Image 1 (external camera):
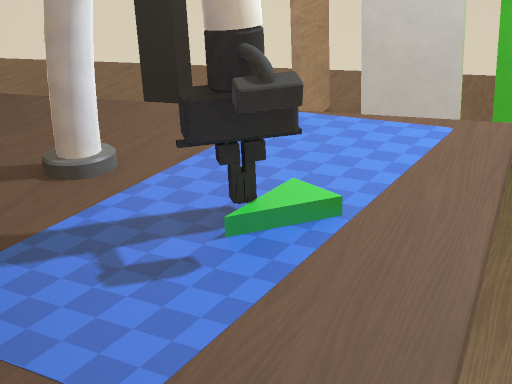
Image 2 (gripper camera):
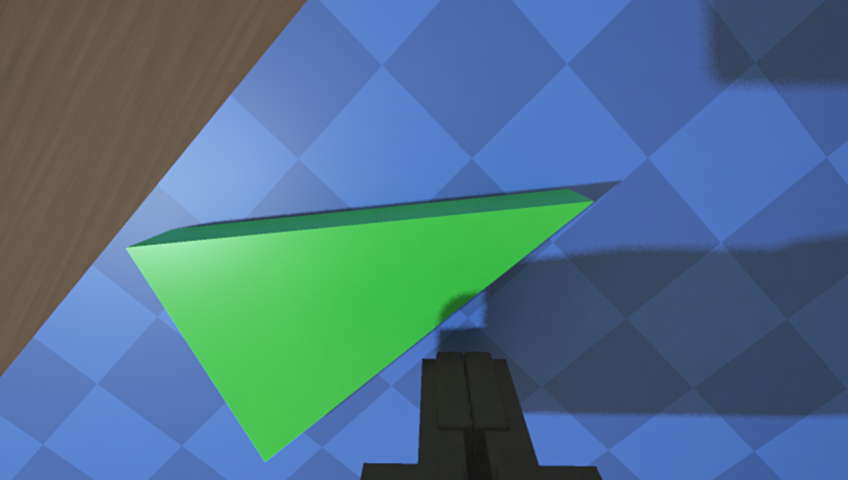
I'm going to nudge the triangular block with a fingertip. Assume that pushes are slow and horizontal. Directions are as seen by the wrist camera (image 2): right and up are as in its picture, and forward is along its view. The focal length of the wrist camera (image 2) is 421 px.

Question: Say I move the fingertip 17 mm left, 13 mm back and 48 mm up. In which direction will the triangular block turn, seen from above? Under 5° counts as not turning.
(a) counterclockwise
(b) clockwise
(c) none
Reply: a
